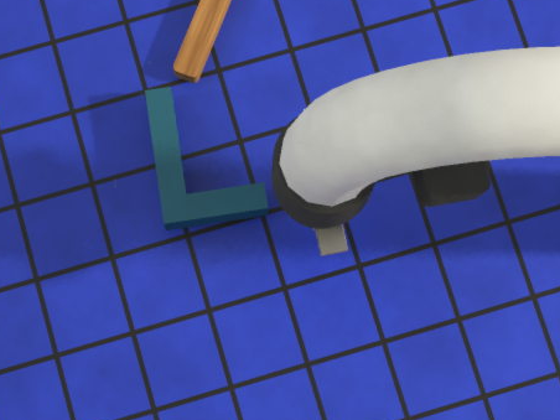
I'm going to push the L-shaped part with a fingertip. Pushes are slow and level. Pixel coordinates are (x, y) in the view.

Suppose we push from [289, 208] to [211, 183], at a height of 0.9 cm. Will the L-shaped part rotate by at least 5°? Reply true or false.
false
